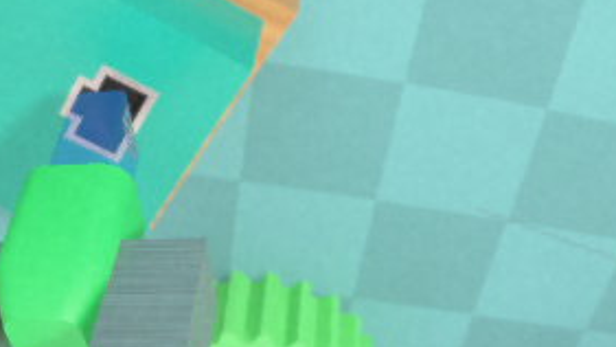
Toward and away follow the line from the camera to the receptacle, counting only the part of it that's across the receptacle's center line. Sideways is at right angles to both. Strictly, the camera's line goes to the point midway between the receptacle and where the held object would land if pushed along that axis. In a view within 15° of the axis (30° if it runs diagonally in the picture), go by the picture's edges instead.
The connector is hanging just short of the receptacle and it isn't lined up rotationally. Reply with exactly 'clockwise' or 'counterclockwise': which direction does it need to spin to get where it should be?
clockwise

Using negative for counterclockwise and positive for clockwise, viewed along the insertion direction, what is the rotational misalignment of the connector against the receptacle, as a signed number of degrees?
-34°

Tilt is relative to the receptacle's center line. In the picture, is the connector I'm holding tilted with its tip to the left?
Yes

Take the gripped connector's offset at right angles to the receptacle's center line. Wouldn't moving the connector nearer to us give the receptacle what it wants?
No

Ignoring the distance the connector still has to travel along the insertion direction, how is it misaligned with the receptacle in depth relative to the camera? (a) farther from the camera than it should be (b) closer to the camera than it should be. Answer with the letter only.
b

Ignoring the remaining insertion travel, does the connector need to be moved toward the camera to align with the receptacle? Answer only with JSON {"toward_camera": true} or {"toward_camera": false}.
{"toward_camera": false}

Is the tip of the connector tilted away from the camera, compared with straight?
No
